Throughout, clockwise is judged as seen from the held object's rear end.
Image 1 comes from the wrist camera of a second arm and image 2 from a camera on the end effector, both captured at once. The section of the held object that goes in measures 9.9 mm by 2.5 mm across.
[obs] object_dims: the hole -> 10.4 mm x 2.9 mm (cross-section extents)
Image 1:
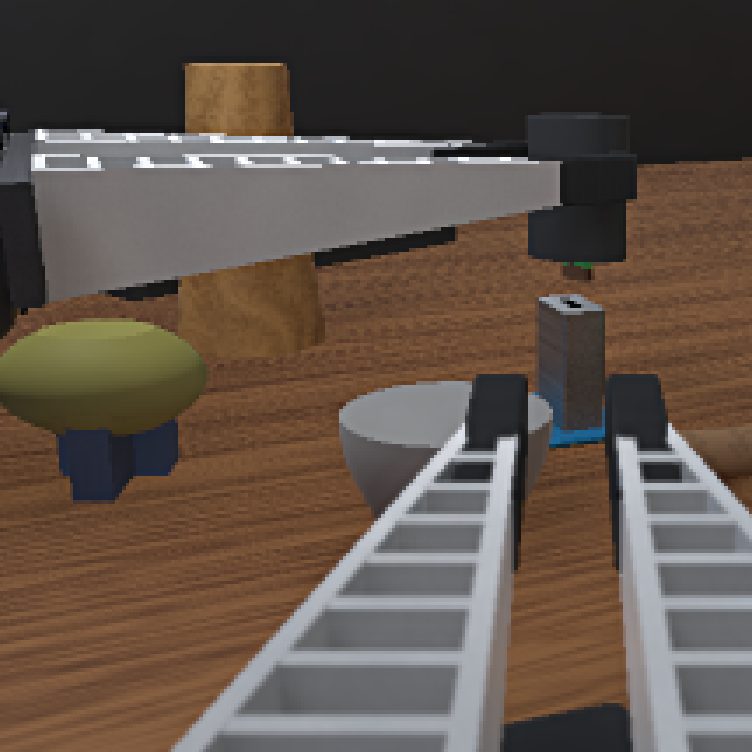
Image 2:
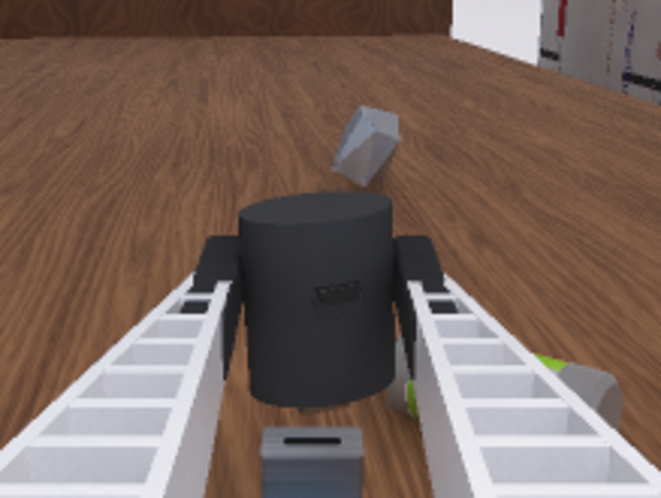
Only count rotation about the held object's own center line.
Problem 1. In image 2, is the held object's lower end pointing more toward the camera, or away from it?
Away

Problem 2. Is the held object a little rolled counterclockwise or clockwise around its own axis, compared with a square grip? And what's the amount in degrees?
Counterclockwise, 18.6°

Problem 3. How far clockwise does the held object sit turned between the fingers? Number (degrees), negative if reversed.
-18.6
